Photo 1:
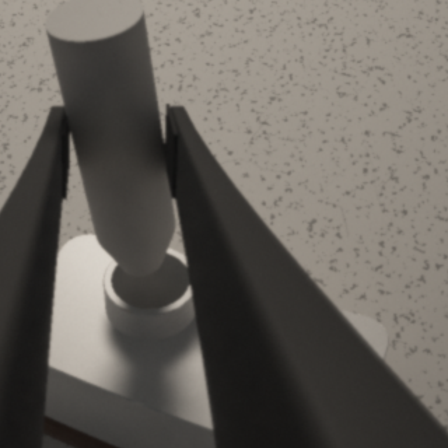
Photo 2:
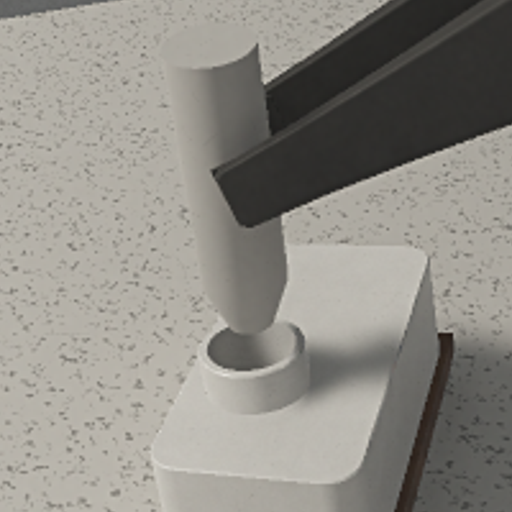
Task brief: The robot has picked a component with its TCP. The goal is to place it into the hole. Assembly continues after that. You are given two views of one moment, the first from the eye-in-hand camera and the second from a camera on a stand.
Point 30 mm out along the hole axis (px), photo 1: [148, 198]
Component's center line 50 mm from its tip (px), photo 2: [223, 139]
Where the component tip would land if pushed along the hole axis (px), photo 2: [255, 349]
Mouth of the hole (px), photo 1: [150, 278]
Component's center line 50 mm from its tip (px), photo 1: [112, 108]
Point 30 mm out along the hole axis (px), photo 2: [232, 237]
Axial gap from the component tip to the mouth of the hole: 8.4 mm
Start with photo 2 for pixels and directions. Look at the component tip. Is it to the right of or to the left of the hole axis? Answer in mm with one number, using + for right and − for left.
1.0
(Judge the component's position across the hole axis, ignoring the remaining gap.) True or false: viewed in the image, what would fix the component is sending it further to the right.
False
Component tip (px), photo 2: [250, 319]
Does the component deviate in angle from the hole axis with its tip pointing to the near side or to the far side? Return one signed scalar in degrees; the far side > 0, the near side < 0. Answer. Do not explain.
6
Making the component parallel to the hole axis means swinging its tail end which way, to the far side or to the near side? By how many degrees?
Far side, 6°
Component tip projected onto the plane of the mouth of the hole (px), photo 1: [142, 281]
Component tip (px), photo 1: [141, 260]
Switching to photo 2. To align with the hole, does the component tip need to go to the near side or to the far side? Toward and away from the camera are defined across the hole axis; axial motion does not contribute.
Far side
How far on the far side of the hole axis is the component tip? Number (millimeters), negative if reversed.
-2.1
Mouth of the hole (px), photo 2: [251, 344]
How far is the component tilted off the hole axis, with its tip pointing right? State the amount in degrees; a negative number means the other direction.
-1
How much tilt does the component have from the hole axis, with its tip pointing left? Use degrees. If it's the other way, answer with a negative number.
1
